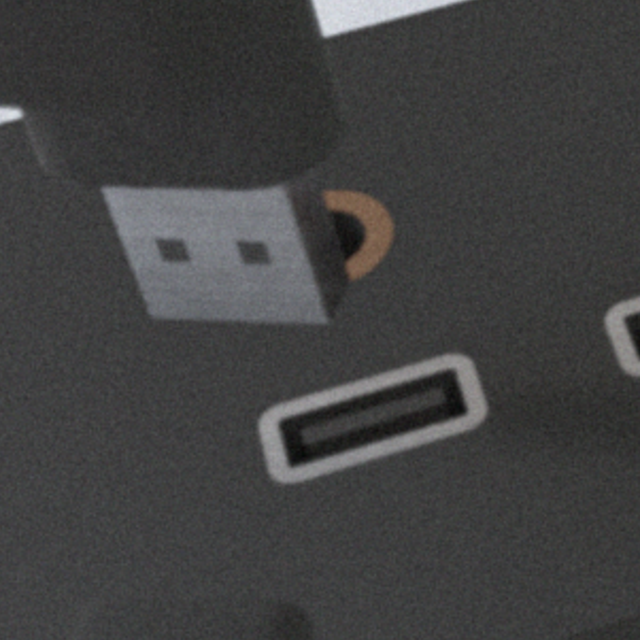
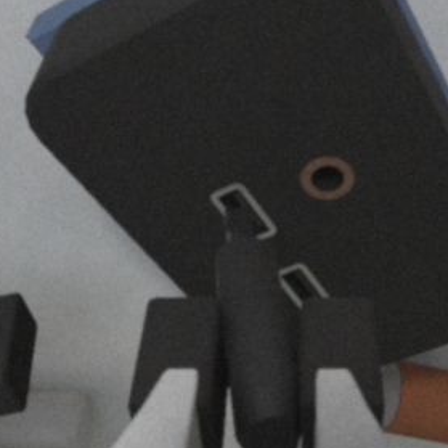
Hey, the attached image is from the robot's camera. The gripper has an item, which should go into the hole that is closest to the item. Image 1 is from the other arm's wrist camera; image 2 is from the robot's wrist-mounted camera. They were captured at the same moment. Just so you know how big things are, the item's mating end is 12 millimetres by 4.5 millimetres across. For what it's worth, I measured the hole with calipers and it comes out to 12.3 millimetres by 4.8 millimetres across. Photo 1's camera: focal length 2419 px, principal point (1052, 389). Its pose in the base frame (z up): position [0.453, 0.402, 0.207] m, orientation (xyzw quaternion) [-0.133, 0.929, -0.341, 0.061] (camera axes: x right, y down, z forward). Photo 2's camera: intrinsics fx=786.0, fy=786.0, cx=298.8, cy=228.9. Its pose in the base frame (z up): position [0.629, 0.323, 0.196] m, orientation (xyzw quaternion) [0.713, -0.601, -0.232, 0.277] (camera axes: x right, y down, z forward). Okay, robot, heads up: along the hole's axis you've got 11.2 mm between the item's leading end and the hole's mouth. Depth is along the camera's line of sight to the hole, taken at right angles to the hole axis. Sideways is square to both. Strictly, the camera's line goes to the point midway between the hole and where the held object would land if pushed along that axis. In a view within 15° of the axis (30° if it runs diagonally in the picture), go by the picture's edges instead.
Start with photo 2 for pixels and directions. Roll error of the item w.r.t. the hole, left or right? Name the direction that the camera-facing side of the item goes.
Right
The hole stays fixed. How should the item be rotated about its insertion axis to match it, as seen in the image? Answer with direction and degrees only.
counterclockwise 29 degrees
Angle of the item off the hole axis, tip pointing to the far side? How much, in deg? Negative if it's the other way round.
5
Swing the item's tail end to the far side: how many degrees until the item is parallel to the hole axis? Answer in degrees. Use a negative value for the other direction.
5
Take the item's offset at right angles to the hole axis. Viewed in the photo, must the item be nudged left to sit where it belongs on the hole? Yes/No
No
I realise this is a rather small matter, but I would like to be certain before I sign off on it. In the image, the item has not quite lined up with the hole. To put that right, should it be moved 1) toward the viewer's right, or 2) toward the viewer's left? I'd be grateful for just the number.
1
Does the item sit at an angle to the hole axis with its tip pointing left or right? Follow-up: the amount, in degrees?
Left, 9°
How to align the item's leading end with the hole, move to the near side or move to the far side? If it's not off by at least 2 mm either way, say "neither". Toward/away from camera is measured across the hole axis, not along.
Far side
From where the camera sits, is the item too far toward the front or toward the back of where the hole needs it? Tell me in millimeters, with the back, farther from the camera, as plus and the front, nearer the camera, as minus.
-5.1 mm
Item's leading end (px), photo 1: (252, 301)
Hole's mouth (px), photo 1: (373, 417)
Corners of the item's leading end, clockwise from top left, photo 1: (178, 277), (354, 282), (329, 326), (150, 321)
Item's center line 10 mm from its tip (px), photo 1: (207, 173)
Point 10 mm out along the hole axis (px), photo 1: (336, 318)
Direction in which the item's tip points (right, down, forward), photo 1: [0.07, 0.76, 0.64]
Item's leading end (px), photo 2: (238, 233)
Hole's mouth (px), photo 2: (244, 214)
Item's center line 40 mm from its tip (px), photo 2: (268, 414)
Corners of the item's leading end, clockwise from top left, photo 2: (223, 208), (249, 205), (252, 258), (228, 260)
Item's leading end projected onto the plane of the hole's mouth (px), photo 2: (241, 193)
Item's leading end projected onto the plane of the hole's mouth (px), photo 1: (298, 414)
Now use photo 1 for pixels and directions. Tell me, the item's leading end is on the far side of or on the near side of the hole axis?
Far side
